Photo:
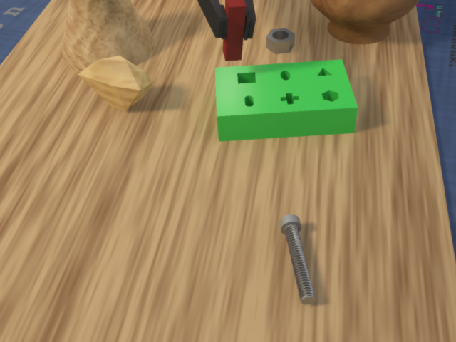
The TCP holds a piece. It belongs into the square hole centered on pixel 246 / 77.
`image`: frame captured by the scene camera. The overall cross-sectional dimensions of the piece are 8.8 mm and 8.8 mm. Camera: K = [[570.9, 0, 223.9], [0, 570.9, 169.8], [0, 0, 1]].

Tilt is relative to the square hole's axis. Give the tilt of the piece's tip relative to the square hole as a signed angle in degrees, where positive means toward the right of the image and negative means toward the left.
-6°

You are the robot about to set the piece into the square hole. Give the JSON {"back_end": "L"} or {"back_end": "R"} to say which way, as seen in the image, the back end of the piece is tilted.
{"back_end": "R"}

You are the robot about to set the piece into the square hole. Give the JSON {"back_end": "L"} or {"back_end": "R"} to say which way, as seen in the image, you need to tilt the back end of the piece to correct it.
{"back_end": "L"}

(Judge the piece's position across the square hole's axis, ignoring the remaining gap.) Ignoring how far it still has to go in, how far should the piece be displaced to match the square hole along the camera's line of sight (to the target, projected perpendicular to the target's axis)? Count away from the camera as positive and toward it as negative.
-2.6 mm

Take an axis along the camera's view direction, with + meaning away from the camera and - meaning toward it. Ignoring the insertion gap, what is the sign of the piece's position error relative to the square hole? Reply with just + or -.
+

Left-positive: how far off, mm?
7.5 mm

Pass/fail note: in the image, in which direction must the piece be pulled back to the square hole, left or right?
Right

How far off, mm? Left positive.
7.5 mm

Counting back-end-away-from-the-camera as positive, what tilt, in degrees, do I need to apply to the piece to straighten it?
6 degrees

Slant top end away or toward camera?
away

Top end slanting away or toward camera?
toward
